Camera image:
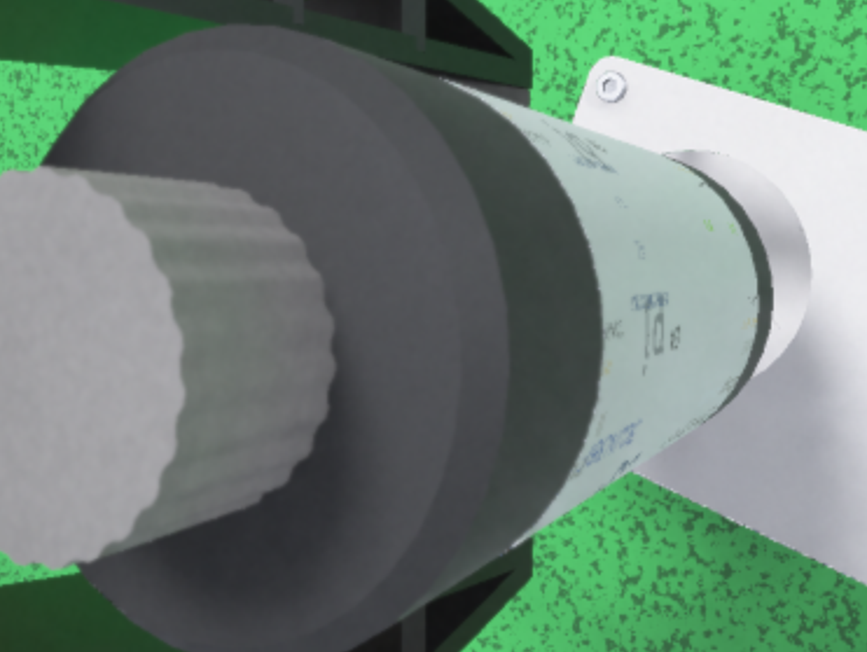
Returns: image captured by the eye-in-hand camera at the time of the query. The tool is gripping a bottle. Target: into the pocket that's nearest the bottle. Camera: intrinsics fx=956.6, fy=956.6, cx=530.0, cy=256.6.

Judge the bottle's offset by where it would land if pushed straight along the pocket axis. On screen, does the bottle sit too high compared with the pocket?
No
